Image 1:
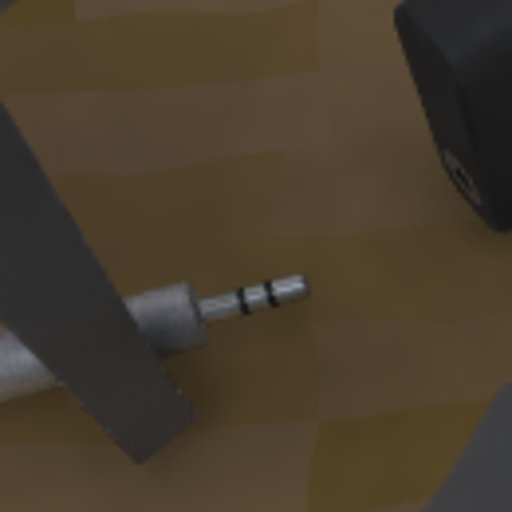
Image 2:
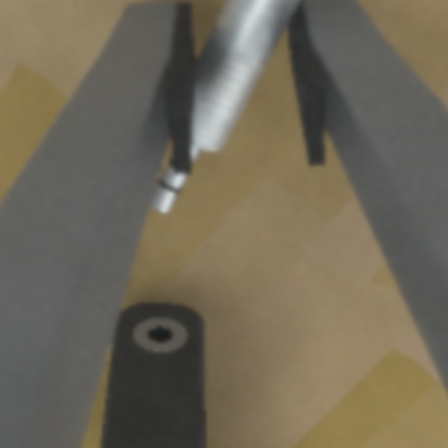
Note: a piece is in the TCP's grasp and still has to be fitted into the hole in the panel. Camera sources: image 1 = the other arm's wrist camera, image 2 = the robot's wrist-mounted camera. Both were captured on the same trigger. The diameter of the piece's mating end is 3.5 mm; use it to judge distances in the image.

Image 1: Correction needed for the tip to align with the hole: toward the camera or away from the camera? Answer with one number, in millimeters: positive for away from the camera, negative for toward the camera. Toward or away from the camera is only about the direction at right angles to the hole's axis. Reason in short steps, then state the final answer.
Image 1: tip at (308, 284), hole at (462, 178)
Image 2: tip at (159, 207), hole at (160, 334)
Let g be the gap along the axis, d the offset away from image 1's camera, and s the offset downward in image 1
s ≈ 0.5 mm
In image 1 it looks 23.8 mm out along the axis: 0.98 g + 0.18 d = 23.8
In image 2 it looks -0.3 mm across the axis (right is positive): 0.54 d - 0.84 s = -0.3
Solving: g = 24.2 mm, d = 0.2 mm
Answer: -0.2

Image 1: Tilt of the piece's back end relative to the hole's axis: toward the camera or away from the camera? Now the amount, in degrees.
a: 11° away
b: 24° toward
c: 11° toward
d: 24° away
a

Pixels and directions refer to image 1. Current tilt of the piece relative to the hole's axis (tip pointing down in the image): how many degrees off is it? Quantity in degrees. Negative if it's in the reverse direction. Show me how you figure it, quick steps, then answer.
Tip at (308, 284)
30 mm back along its center line: (69, 347)
If it were straight, that would be at (99, 421)
The difference has a component of 79.5 px up in the image
At about 8.18 px/mm, that's 79.5 / 8.18 = 9.7 mm
Its back end leans asin(9.7 / 30) = 19° that way, so its tip points down in the image
Answer: 19
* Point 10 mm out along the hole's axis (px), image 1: (399, 220)
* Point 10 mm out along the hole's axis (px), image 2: (160, 285)
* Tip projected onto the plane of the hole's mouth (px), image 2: (158, 332)
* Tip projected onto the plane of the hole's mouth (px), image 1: (464, 181)

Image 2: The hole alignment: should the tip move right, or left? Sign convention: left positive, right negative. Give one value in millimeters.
-0.3
